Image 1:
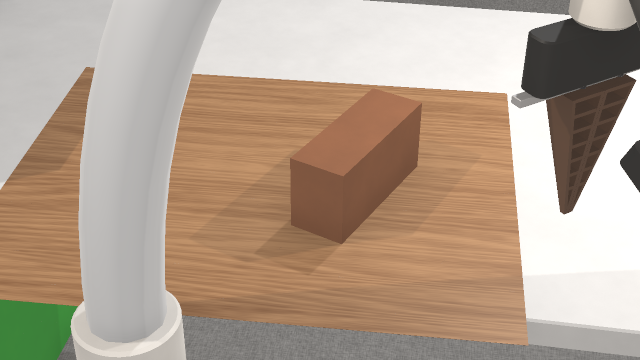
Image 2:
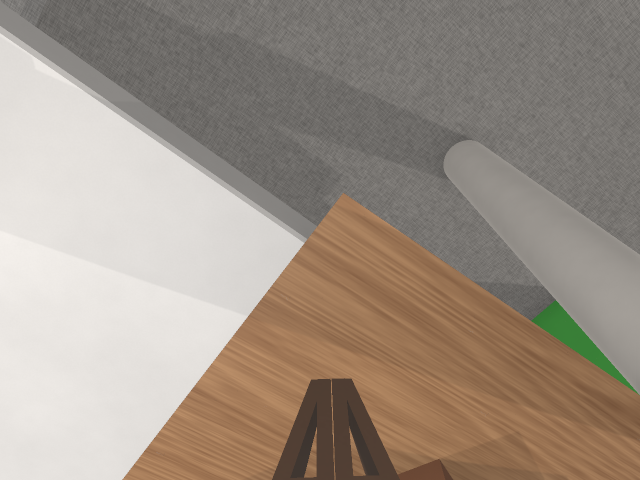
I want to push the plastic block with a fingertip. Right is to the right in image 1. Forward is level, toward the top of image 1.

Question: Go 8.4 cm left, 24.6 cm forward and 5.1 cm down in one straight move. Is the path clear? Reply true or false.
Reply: true
